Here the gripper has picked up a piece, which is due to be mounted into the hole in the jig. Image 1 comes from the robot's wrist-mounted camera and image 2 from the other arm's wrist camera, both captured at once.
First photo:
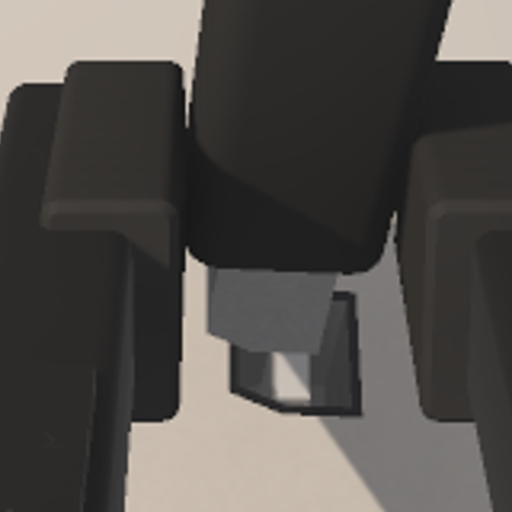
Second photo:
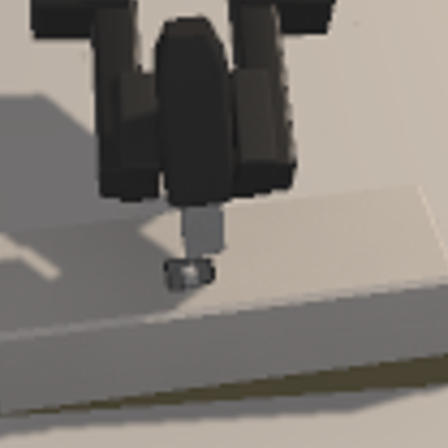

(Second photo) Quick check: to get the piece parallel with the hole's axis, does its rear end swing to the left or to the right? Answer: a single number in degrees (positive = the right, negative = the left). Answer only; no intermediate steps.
0
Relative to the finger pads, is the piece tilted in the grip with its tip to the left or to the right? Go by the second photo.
Right
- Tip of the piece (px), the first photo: (261, 301)
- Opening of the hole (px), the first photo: (293, 350)
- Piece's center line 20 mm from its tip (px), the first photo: (296, 124)
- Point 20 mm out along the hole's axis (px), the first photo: (331, 186)
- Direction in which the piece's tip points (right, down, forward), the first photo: [-0.09, 0.65, 0.75]
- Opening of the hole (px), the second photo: (190, 272)
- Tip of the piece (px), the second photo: (203, 245)
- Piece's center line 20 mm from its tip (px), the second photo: (197, 152)
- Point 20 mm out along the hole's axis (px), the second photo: (182, 181)
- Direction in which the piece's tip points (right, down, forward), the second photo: [0.03, 0.88, 0.47]
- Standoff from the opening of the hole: 5.9 mm
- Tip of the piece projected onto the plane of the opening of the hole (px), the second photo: (205, 271)
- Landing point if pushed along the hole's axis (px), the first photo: (252, 346)
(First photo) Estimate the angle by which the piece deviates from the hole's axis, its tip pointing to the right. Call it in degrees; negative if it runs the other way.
0
